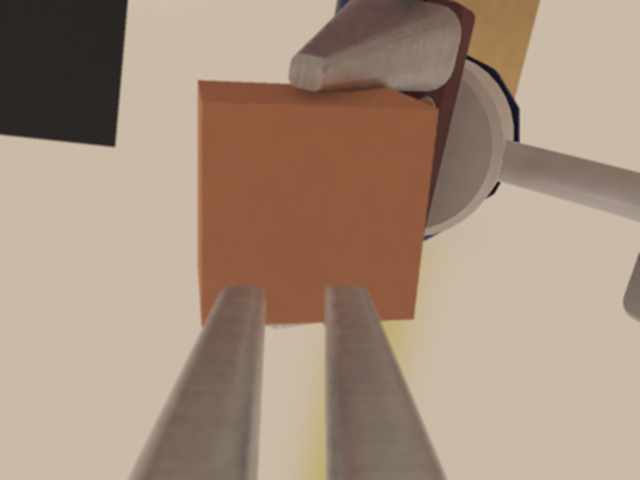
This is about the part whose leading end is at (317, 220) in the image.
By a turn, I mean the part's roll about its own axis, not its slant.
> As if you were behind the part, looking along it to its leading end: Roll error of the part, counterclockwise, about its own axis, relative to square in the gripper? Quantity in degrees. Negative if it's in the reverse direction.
-7
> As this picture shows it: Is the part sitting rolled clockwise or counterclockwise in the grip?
counterclockwise
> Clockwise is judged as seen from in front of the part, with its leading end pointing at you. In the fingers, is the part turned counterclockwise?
yes
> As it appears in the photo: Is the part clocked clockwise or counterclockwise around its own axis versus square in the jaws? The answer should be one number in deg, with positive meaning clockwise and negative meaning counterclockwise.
-7
